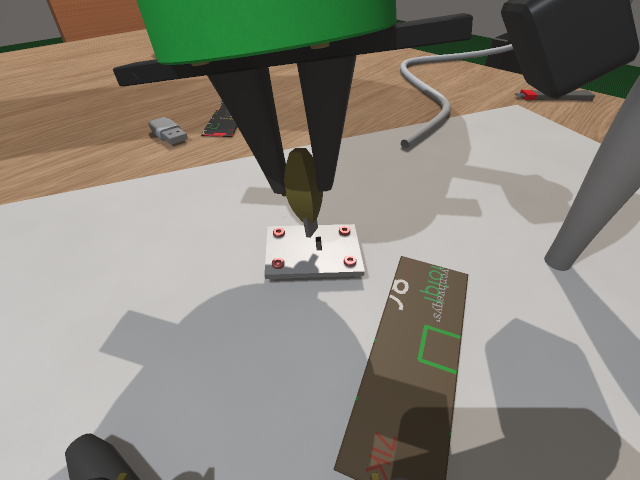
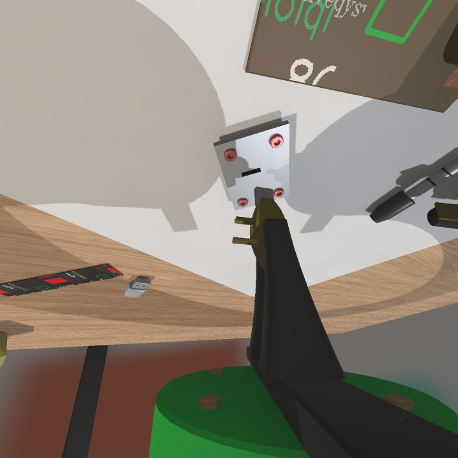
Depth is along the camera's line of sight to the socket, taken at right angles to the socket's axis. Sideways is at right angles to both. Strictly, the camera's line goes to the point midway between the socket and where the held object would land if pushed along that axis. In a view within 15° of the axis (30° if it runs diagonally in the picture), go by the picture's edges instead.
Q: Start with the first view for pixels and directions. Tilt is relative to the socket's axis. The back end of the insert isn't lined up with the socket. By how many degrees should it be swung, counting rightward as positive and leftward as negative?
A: +9°

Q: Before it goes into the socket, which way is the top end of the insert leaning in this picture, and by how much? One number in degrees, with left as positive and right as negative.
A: 9°

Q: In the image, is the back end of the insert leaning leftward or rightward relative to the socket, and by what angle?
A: Leftward, 9°

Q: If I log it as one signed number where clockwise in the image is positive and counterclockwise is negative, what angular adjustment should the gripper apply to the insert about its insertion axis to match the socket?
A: -27°

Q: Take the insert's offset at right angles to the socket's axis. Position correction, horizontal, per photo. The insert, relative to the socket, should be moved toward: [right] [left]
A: Right

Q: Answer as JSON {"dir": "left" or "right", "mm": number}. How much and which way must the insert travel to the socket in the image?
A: {"dir": "right", "mm": 2.9}

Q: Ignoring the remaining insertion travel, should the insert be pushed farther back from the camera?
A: Yes.

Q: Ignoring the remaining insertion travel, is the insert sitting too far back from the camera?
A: No.

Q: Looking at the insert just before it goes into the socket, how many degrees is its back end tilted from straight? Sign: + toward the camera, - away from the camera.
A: -9°

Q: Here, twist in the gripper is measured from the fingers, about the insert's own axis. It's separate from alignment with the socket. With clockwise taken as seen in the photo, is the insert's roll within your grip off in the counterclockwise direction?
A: No
